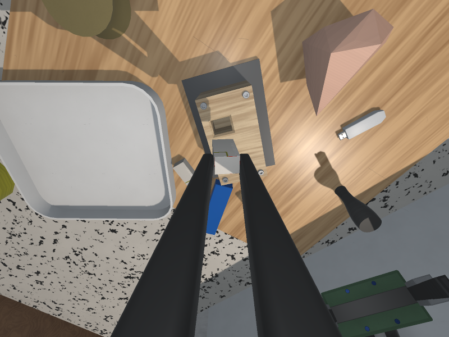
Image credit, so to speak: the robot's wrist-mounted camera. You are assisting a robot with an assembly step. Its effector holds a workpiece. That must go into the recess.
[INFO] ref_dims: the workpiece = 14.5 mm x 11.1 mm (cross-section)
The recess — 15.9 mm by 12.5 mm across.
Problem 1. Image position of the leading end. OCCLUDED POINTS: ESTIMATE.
(222,146)

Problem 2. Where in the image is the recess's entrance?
(221,126)

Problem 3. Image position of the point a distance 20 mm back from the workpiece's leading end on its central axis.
(225,158)

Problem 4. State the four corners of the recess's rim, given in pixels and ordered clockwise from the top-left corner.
(210,121), (229,116), (232,131), (214,135)

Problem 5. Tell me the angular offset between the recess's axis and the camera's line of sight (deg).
16.6

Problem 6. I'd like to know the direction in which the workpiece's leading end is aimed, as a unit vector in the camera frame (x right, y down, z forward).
[-0.10, -0.45, 0.89]

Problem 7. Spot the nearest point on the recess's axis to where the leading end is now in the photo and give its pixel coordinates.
(220,139)

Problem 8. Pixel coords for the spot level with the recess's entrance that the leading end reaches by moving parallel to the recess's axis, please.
(223,132)

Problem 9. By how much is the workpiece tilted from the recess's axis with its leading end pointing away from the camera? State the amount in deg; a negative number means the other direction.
+2.0

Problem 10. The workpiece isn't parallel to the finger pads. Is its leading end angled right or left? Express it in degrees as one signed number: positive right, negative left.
-5.8

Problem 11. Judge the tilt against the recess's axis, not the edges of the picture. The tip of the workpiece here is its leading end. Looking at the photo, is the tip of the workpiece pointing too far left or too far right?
It's pointing too far left.

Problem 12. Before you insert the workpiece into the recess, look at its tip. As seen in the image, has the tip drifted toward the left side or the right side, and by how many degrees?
The left side, 5.7 degrees

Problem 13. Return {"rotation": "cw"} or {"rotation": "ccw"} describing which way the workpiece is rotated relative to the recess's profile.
{"rotation": "cw"}

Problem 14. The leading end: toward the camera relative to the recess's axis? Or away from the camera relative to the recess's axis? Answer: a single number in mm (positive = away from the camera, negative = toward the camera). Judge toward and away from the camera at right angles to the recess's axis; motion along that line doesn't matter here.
+5.4

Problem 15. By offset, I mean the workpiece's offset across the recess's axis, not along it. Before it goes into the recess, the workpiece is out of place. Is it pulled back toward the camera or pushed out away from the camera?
Pushed out
